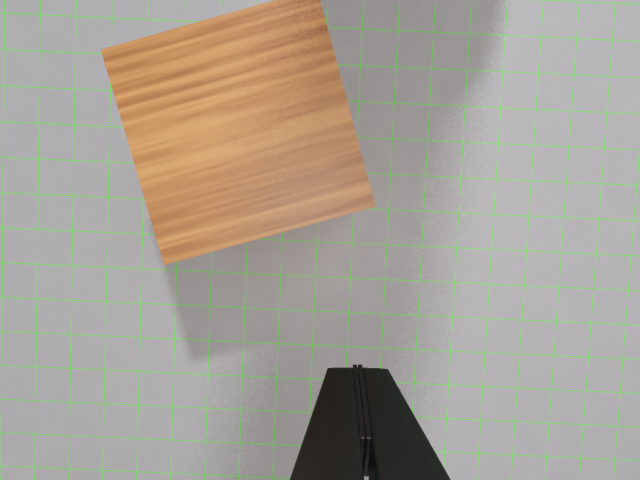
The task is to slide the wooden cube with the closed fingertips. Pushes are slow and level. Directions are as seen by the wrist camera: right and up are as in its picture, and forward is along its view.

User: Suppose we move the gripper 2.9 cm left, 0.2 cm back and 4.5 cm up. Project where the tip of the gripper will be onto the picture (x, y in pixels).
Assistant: (245, 208)

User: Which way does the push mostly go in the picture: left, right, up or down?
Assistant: up

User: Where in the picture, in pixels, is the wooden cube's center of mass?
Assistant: (256, 148)

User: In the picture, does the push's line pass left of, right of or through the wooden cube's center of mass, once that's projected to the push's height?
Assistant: Left of it

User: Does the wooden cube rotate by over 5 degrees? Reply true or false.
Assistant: true

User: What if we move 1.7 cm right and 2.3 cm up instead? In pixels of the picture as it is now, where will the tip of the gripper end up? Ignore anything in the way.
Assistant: (420, 292)

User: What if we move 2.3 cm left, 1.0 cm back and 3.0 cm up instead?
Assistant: (262, 270)

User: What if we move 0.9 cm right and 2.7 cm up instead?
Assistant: (388, 280)

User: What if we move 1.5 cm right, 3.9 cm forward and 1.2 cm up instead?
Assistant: (388, 310)
